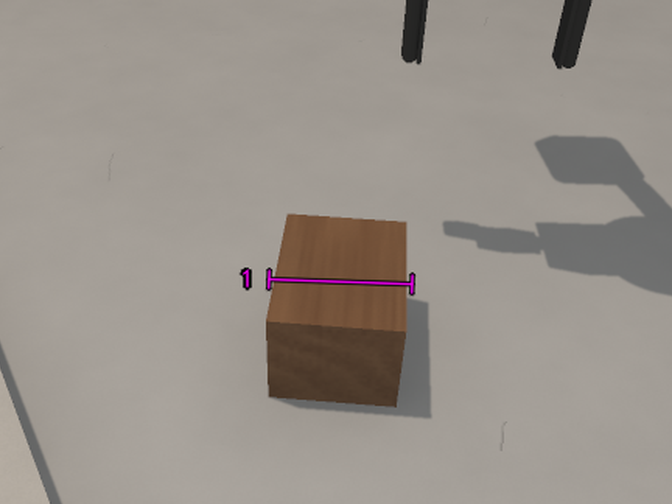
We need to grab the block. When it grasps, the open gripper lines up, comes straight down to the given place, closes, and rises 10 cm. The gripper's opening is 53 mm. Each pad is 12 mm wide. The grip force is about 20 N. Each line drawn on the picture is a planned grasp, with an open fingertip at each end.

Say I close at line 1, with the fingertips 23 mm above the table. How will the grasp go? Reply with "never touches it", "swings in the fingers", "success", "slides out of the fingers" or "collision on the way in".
success
